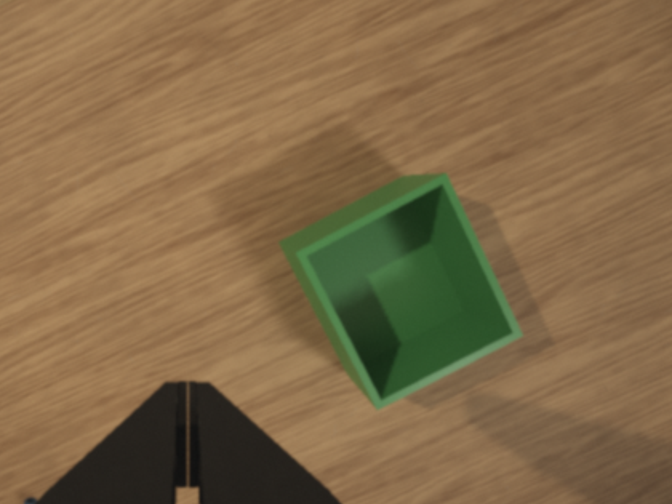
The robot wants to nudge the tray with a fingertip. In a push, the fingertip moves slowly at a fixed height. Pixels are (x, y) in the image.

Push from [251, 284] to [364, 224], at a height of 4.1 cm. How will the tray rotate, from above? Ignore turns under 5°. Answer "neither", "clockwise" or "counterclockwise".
clockwise
